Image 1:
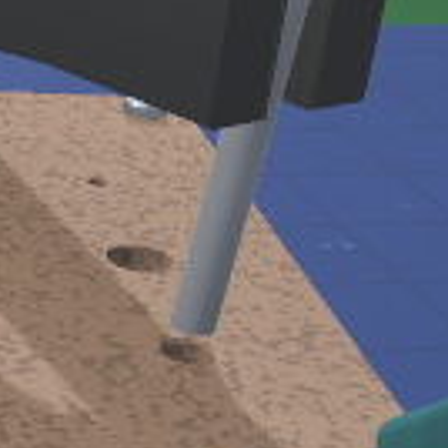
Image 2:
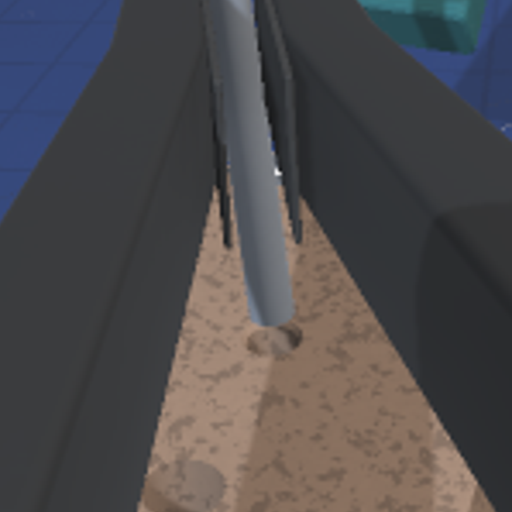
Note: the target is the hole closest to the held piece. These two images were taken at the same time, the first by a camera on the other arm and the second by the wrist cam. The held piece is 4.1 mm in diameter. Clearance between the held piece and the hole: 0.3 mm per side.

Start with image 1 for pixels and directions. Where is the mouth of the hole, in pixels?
(190, 350)
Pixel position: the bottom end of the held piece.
(192, 326)
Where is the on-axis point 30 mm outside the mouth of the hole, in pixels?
(266, 6)
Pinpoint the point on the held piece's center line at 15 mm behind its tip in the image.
(237, 162)
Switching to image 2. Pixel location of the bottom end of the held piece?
(272, 313)
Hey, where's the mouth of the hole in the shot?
(272, 337)
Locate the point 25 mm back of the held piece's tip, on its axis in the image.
(234, 42)
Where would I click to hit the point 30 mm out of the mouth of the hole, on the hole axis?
(240, 14)
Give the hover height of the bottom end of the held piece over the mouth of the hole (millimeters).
2.3 mm
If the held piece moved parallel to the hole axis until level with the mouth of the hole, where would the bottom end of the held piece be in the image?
(274, 338)
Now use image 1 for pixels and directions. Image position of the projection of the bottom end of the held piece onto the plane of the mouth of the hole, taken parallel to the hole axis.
(187, 350)
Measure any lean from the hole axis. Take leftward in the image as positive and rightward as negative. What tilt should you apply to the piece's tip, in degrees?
-3°
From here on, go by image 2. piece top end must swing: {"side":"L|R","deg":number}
{"side":"R","deg":2}
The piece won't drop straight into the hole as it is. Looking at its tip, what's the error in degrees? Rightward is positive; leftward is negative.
+2°
